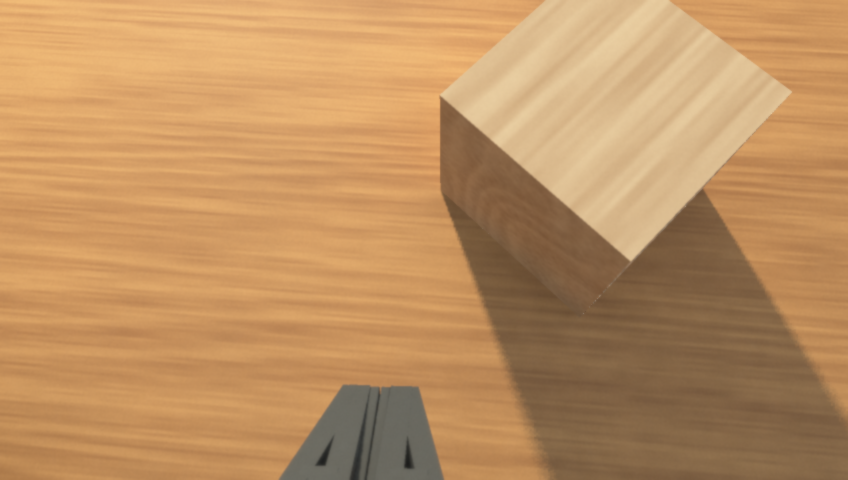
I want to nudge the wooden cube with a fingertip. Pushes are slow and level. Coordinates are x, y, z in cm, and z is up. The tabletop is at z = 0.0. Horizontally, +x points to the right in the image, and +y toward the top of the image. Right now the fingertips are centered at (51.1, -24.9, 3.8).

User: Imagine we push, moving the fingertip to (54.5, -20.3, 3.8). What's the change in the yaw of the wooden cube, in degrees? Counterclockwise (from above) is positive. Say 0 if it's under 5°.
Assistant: 0
